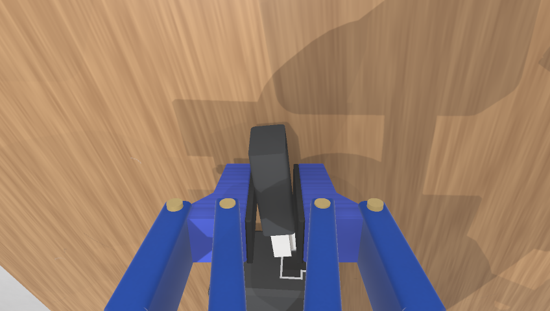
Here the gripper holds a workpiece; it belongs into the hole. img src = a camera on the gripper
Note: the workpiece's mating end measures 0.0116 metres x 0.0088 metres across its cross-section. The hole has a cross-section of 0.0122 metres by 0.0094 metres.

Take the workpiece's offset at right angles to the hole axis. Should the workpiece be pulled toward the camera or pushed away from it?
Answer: pulled
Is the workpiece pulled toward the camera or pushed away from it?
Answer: pushed
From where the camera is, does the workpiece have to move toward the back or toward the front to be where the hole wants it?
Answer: front
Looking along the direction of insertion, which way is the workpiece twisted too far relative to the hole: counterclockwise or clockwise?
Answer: counterclockwise
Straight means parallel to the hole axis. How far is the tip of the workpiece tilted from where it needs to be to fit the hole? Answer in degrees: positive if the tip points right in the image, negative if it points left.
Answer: +6°
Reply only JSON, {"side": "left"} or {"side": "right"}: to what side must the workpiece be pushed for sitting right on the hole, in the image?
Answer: {"side": "right"}
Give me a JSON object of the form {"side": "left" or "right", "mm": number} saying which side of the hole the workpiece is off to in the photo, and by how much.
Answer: {"side": "left", "mm": 3.8}
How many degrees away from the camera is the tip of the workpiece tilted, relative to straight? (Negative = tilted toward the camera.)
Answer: -4°
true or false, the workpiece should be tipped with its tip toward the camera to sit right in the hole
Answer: false
